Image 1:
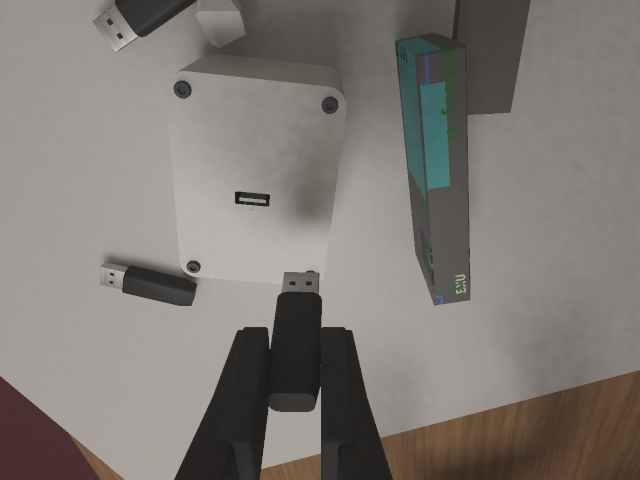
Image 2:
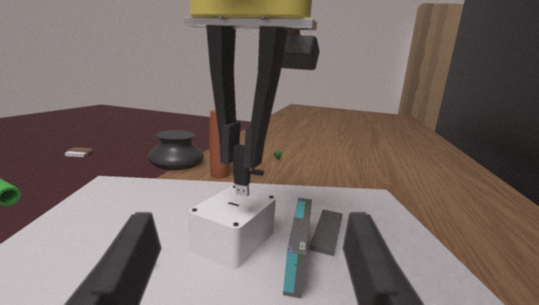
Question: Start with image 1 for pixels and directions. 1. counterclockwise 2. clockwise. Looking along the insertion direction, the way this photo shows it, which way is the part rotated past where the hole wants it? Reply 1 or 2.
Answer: 1

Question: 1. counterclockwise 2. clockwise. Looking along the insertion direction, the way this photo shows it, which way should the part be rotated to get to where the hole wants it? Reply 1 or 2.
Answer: 2

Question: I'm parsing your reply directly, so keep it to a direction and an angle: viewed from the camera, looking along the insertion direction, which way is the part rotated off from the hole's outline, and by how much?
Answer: counterclockwise 6°

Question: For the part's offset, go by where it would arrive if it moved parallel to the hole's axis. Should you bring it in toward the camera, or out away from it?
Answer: In toward the camera

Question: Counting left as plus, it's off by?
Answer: -21.6 mm

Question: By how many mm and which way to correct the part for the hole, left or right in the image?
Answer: 21.6 mm left

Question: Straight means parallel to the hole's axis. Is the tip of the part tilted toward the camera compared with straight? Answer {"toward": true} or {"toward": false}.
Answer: {"toward": true}

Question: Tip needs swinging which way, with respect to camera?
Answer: Away from the camera.
